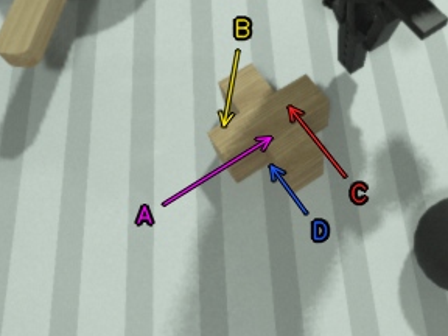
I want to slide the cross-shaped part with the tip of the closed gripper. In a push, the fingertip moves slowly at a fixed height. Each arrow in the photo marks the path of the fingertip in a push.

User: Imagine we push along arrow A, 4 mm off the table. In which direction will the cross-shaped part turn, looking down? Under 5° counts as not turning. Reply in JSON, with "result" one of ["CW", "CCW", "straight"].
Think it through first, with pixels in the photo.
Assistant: The push goes from (163, 204) to (270, 137).
In the photo, it goes mostly right.
The center of mass is at (271, 129). Projected to the push's height, it's at (272, 137).
The push's line passes through the center of mass.
Pushing right, through the center of mass, slides it with almost no turn.
Answer: {"result": "straight"}
